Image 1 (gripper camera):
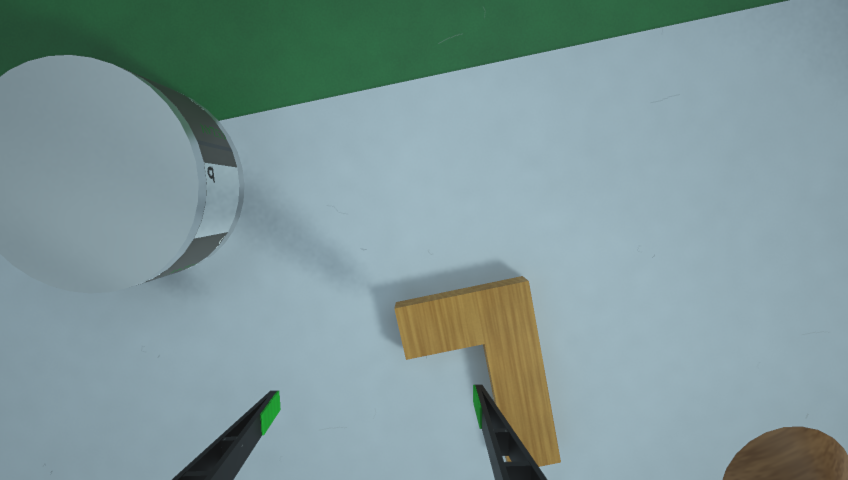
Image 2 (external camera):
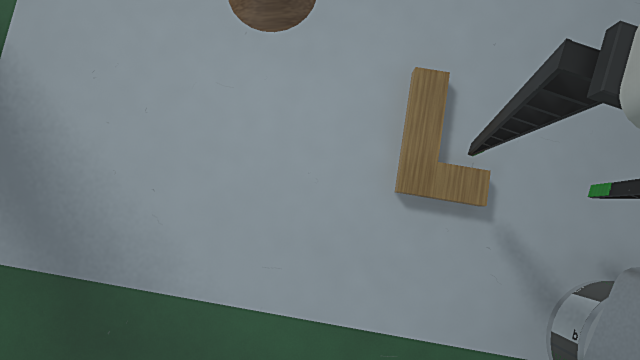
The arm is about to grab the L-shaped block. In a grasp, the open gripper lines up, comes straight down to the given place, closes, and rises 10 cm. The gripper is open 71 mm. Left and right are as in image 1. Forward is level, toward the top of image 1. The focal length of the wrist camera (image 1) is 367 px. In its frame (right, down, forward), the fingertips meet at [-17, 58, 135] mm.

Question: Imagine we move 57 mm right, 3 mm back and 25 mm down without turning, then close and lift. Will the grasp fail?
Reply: Yes
